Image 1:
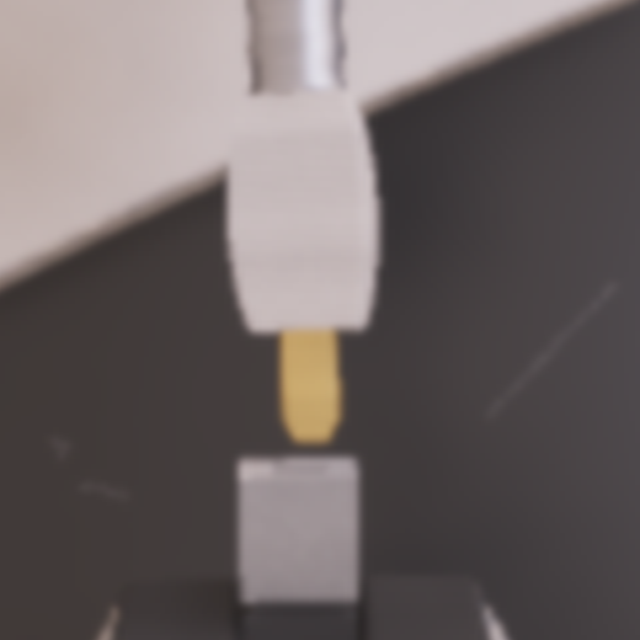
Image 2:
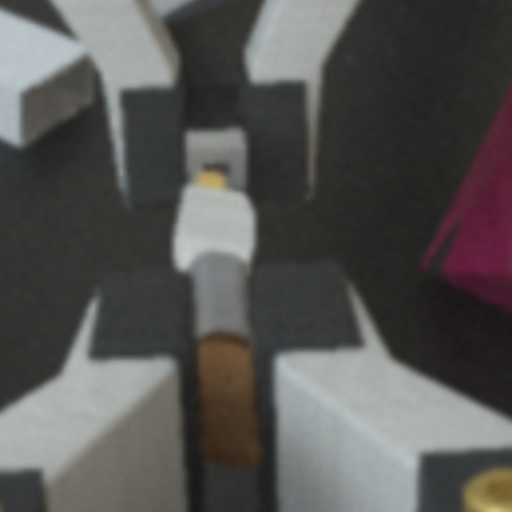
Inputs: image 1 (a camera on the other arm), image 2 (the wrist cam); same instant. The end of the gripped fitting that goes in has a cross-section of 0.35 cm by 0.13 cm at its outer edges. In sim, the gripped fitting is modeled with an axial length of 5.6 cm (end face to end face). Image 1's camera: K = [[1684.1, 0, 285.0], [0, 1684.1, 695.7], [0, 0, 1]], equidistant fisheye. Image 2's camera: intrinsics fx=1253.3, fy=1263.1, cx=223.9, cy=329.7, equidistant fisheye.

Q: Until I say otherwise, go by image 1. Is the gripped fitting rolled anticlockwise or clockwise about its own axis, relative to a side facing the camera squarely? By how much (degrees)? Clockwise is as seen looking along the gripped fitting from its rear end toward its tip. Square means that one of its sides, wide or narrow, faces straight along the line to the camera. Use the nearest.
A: Unclear from this view: probably between 36.0° clockwise and 11.0° anticlockwise. A closer look or another angle would help.
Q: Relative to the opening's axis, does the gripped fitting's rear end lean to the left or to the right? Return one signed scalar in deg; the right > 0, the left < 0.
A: -1.4
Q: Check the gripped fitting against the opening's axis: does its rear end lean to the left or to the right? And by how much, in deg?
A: 1.4° left
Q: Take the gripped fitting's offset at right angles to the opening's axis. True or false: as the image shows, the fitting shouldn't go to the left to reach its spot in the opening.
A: False
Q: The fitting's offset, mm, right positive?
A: 1.0 mm
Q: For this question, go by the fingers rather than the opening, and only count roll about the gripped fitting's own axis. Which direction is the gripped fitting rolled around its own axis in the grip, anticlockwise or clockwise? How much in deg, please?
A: Unclear from this view: probably between 39.0° clockwise and 2.0° clockwise. I'd look again from closer, or from another side.
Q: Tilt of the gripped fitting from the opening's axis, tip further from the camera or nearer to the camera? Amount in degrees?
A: 10.5° nearer
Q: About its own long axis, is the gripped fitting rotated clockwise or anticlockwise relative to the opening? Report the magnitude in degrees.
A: Can't tell exactly from this view: somewhere between 37.0° clockwise and 0.0°. A closer look or another angle would help.
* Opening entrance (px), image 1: [297, 468]
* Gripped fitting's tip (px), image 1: [312, 440]
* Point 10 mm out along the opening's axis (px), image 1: [295, 320]
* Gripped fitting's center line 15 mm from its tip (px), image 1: [303, 216]
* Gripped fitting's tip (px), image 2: [209, 174]
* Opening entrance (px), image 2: [216, 169]
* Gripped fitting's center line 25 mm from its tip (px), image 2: [217, 280]
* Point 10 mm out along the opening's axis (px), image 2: [217, 194]
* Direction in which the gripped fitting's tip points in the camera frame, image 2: [-0.05, -0.58, 0.81]
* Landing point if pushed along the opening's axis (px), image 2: [209, 170]
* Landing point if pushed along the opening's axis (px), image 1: [312, 468]
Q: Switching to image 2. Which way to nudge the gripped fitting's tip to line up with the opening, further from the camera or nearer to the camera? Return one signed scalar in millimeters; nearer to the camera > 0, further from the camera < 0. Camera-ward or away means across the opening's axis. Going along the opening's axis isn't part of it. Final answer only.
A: 0.1
